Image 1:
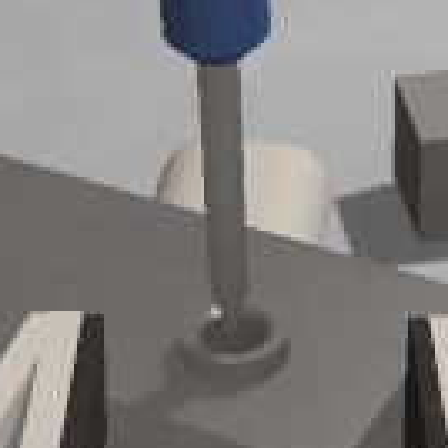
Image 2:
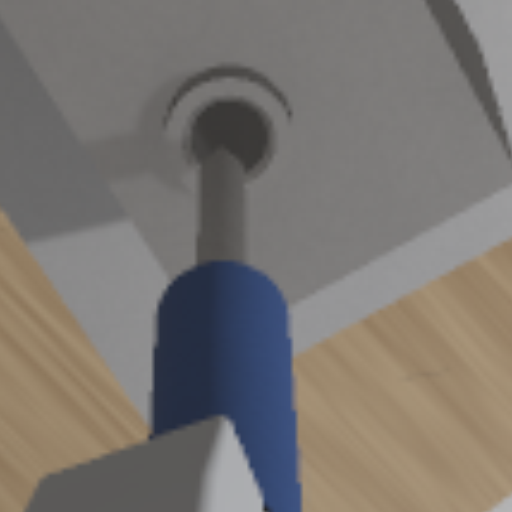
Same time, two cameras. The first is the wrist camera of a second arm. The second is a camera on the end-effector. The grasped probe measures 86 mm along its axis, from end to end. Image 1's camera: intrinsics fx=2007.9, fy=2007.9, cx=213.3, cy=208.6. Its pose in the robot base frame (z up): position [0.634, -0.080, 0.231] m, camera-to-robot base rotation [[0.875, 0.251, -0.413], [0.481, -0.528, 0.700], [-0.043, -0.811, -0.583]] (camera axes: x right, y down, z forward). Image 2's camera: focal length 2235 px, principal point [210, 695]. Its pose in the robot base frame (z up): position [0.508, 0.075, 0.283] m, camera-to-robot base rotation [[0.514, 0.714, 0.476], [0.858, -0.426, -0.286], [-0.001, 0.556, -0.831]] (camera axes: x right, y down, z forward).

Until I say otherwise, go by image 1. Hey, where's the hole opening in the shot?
[233, 328]

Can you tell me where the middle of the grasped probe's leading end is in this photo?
[231, 333]

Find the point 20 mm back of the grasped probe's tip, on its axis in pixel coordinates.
[222, 153]

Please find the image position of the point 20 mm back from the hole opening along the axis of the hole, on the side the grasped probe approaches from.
[224, 148]

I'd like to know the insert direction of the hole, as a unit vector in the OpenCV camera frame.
[0.04, 0.81, 0.58]

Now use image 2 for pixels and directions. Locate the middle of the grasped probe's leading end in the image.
[221, 150]

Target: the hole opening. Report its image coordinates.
[229, 141]

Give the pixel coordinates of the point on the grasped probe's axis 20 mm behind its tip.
[222, 250]

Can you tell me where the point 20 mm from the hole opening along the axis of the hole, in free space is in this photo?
[230, 241]

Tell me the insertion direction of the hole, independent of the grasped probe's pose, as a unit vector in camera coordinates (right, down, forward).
[0.00, -0.56, 0.83]

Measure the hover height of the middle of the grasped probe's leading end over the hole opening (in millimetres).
0.2

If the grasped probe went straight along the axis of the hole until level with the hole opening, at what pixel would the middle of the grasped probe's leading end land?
[221, 149]

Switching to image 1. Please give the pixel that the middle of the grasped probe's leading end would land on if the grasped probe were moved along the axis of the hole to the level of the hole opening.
[231, 334]

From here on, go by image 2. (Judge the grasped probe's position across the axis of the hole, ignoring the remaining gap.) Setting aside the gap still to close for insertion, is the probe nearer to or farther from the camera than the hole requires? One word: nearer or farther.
farther

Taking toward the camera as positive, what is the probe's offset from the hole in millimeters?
-0.6 mm
